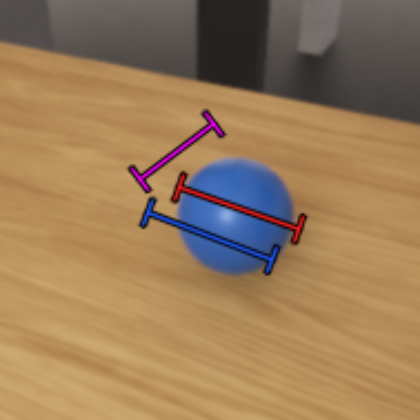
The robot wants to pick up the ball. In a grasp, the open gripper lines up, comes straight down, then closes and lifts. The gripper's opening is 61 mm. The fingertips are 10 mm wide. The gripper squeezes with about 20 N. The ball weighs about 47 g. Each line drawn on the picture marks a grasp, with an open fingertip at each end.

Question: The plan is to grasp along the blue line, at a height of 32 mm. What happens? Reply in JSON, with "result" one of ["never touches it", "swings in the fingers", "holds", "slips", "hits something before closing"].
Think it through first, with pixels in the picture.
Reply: Open fingertips: (147, 212) and (271, 259)
Way in: clear.
The fingers overlap it by 11 mm from their tips.
They meet a corner or a slope.
That's too steep for friction to hold.
Answer: {"result": "slips"}
